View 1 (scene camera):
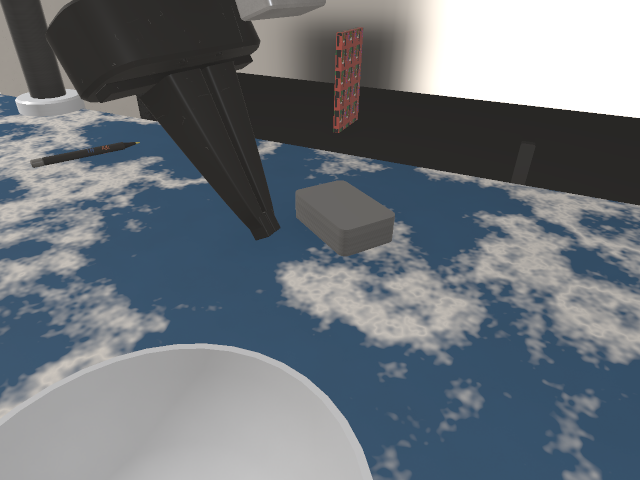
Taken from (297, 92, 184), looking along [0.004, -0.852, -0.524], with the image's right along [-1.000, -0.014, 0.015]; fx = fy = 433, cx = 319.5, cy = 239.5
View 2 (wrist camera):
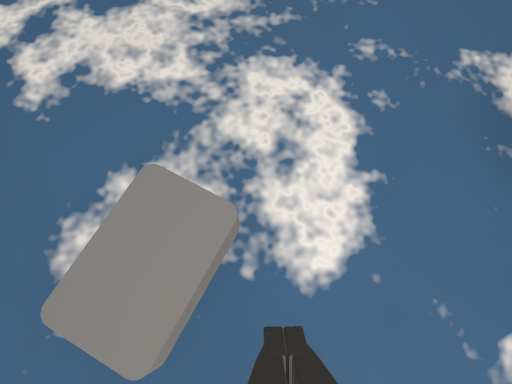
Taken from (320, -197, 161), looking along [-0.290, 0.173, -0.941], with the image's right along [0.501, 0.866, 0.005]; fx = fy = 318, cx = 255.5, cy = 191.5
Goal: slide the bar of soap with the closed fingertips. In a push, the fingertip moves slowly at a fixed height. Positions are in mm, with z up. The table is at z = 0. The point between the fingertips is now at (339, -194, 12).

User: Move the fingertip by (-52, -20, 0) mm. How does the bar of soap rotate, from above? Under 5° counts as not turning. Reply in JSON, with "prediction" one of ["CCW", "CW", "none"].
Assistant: {"prediction": "CCW"}
